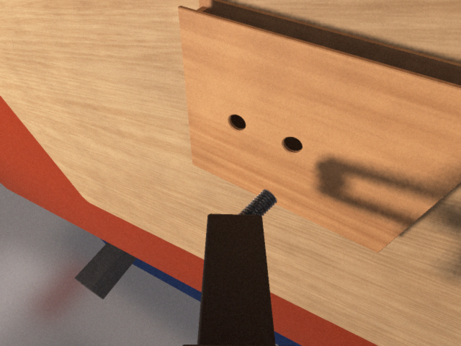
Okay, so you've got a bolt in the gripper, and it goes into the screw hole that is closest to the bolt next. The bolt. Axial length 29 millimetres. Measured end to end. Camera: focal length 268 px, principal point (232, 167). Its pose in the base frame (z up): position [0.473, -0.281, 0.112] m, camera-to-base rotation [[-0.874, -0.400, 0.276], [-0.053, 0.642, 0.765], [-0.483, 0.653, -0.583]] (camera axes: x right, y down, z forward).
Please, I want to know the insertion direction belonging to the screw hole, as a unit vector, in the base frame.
[0.00, 0.00, -1.00]
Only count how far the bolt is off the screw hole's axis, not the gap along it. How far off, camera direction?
4.8 mm too far from the camera.
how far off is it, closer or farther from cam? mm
farther, 4.8 mm
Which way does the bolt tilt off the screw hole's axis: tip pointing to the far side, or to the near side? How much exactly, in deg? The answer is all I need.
16 degrees to the near side
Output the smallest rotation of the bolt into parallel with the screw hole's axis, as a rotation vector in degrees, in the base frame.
[13, -18, 0]
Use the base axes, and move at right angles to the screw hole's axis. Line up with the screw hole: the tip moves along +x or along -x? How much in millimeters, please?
1.9 mm +x
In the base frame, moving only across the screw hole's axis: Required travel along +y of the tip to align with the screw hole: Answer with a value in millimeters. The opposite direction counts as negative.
-5.1
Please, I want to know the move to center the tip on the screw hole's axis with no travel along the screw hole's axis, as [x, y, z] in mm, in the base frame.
[1.9, -5.1, 0.0]
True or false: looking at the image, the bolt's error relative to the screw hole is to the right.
True
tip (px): (270, 195)
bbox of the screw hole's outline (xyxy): [282, 137, 301, 153]
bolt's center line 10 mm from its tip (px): (254, 211)
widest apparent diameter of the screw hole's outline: 20 px
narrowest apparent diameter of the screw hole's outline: 15 px
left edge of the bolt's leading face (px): (264, 189)
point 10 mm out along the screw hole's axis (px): (284, 159)
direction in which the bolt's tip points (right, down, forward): [0.72, -0.63, 0.29]
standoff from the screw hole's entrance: 27.8 mm
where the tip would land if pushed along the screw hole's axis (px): (293, 154)
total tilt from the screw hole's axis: 22 degrees
